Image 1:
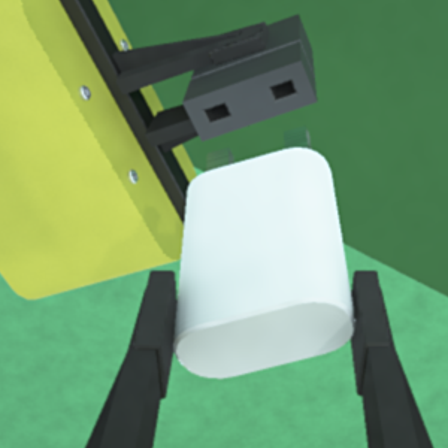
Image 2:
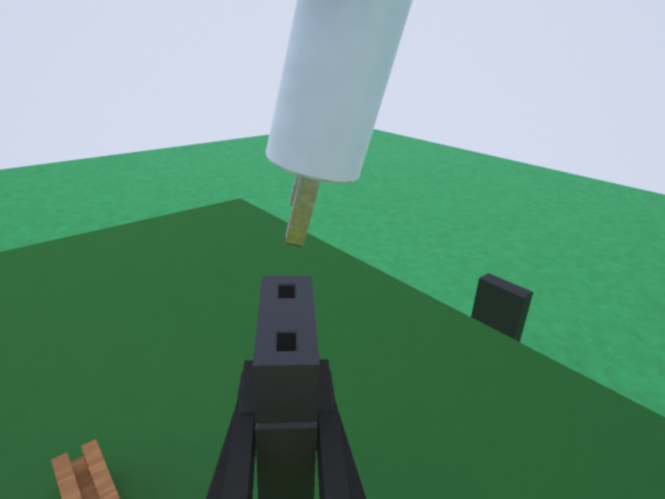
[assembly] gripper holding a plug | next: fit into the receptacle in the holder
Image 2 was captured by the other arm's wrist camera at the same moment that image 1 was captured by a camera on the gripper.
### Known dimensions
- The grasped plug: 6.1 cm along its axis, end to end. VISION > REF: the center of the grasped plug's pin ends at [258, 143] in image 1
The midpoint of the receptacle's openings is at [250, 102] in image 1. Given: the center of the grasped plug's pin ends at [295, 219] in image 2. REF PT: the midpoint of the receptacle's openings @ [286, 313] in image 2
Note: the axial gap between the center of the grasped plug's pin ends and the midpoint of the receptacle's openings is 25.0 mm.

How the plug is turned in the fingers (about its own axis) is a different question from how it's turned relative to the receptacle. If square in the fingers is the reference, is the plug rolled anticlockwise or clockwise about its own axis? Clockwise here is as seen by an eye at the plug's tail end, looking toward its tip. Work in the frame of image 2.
Anticlockwise

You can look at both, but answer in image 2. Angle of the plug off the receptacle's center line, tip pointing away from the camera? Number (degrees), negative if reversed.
1

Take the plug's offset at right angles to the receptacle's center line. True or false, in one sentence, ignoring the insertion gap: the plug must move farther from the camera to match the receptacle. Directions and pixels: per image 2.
False, it must not move farther from the camera.

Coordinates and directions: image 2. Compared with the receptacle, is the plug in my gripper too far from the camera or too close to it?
It's too far from the camera.

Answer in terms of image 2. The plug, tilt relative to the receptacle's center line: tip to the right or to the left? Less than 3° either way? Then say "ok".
Left

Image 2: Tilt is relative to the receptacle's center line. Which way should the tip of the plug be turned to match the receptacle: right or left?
Right

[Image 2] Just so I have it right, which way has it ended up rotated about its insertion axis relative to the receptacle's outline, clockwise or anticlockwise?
Clockwise

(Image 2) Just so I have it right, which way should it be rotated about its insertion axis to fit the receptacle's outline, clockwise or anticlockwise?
Anticlockwise
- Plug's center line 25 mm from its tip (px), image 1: [260, 209]
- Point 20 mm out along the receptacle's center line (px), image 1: [246, 131]
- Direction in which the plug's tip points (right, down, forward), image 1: [-0.10, -0.60, 0.79]
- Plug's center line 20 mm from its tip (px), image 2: [316, 139]
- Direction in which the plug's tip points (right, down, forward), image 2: [-0.25, 0.87, 0.43]
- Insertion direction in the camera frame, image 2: [-0.03, 0.90, 0.44]
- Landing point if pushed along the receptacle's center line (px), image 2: [294, 306]
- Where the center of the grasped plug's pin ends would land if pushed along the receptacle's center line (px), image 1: [261, 105]

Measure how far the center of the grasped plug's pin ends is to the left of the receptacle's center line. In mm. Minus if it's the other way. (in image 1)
-3.7

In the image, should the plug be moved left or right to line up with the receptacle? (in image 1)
Left
